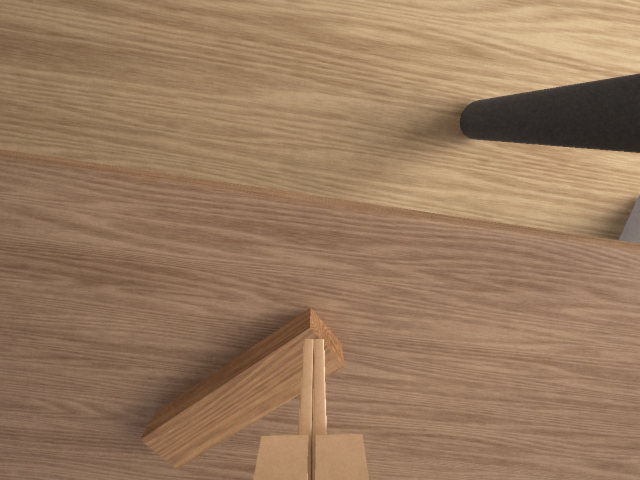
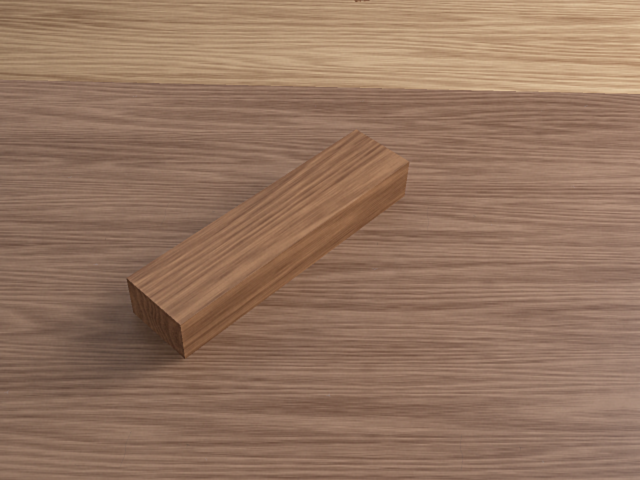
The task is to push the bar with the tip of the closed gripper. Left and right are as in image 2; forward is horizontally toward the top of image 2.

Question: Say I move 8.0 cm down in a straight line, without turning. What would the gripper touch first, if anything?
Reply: Nothing
